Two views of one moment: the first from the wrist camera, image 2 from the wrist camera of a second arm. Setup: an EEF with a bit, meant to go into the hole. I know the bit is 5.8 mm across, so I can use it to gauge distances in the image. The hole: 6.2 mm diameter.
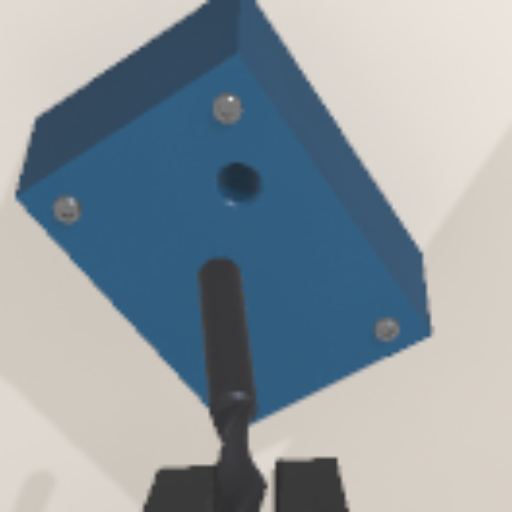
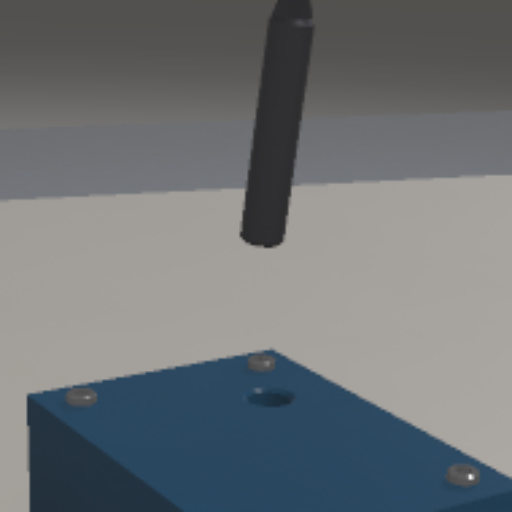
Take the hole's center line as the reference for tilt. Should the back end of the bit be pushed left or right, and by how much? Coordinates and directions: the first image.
Left, 5°

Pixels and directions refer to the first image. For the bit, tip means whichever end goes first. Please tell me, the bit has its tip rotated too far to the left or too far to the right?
Too far to the left.

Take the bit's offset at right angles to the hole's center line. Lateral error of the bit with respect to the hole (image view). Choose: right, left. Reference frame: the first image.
Left
